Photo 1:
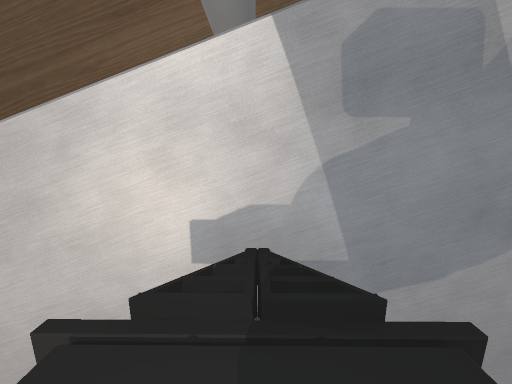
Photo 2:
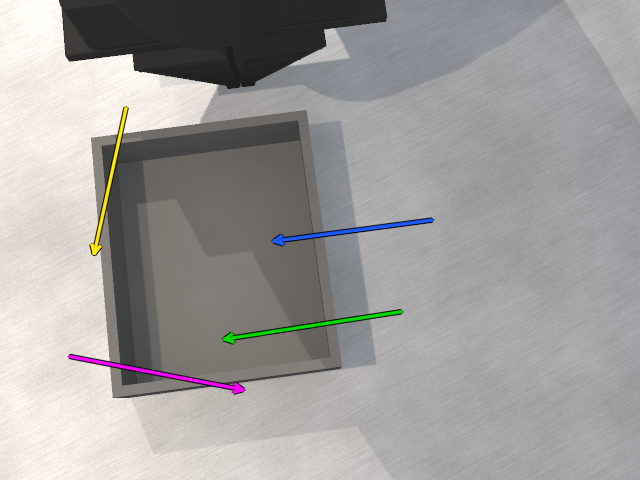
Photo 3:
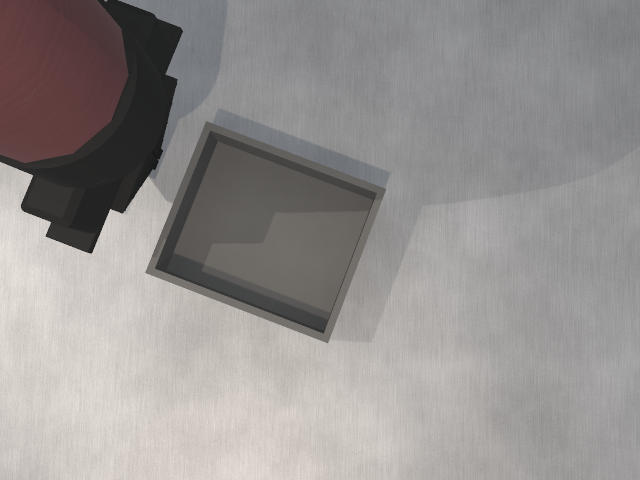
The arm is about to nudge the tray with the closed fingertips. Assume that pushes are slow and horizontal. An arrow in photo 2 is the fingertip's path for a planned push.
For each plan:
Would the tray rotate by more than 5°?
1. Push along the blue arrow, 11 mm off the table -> No.
